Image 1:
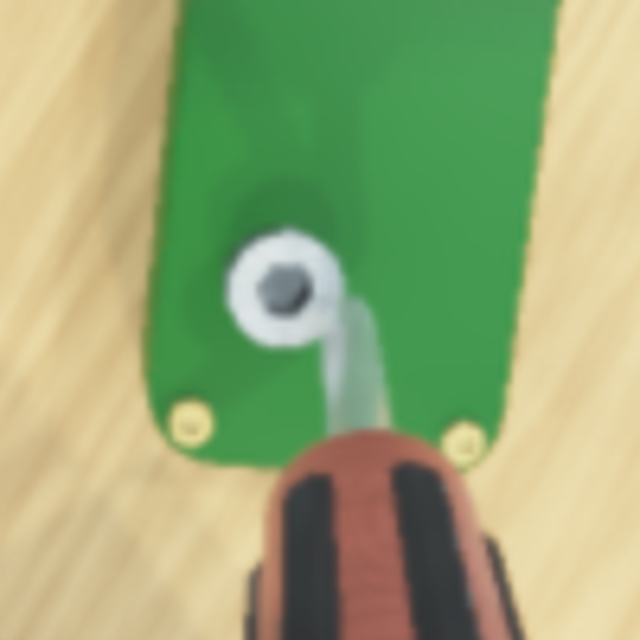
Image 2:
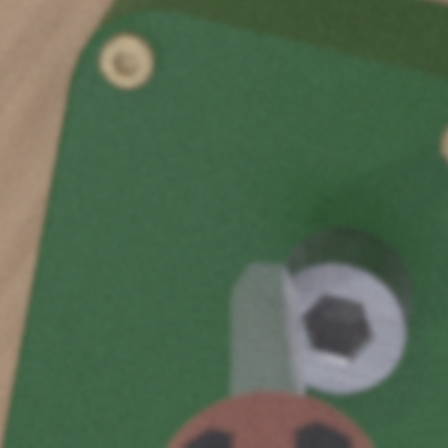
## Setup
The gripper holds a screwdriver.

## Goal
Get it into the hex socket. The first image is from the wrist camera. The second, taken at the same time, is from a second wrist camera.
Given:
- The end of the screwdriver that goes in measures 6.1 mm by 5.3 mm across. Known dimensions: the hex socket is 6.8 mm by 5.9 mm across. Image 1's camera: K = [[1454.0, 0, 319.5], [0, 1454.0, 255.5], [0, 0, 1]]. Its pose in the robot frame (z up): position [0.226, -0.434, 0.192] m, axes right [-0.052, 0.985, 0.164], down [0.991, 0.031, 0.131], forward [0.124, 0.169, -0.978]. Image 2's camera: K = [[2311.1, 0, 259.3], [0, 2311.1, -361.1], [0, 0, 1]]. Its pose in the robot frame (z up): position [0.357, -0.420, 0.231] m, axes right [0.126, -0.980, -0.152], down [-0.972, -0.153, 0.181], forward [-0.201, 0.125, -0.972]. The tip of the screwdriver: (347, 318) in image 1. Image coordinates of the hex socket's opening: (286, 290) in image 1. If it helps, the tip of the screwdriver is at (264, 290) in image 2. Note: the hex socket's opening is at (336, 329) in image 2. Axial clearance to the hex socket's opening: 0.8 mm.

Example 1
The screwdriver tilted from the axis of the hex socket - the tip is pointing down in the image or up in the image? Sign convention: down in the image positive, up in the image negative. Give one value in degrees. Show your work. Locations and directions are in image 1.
Tip at (347, 318)
50 mm back along its center line: (369, 522)
If it were straight, that would be at (460, 424)
The difference has a component of 97.5 px down in the image
At about 11.9 px/mm, that's 97.5 / 11.9 = 8.2 mm
Its rear end leans asin(8.2 / 50) = 9° that way, so its tip points up in the image
Answer: -9
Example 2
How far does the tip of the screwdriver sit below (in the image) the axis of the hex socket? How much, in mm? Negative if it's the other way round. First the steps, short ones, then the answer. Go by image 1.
Tip at (347, 318), hex socket at (286, 290)
Gap along the axis ≈ 0.8 mm
Pushed straight in, it lands at (346, 317)
Its miss has a component of 28.1 px down in the image
Scale that way ≈ 8.59 px/mm
Offset = 28.1 / 8.59 = 3.3 mm
Answer: +3.3
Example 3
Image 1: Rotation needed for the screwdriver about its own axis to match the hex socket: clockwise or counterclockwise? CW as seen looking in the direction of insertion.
Clockwise
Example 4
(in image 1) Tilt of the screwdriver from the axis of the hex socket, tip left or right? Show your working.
Tip at (347, 318)
50 mm back along its center line: (369, 522)
If it were straight, that would be at (460, 424)
The difference has a component of 86.4 px left
At about 11.97 px/mm, that's 86.4 / 11.97 = 7.2 mm
Its rear end leans asin(7.2 / 50) = 8° that way, so its tip points right
Answer: Right
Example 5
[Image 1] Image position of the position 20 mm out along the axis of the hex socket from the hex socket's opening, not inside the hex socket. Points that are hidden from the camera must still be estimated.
(314, 321)
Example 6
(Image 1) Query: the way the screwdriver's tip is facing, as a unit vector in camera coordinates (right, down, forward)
[-0.02, -0.29, 0.96]
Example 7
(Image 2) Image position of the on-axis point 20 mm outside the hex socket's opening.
(308, 438)
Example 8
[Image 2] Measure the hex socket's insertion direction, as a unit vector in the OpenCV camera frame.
[0.15, -0.18, 0.97]
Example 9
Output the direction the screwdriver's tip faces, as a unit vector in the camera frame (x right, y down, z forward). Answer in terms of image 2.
[-0.01, -0.03, 1.00]
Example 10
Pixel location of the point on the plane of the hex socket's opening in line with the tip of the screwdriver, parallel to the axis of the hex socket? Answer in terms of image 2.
(266, 286)
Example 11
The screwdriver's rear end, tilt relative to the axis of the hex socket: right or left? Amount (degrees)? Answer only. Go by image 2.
6° right
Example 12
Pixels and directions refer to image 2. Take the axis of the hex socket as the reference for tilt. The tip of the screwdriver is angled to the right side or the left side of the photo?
It is angled to the left side.
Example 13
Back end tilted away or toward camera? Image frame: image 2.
toward
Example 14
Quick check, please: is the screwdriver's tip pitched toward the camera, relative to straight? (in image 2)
No
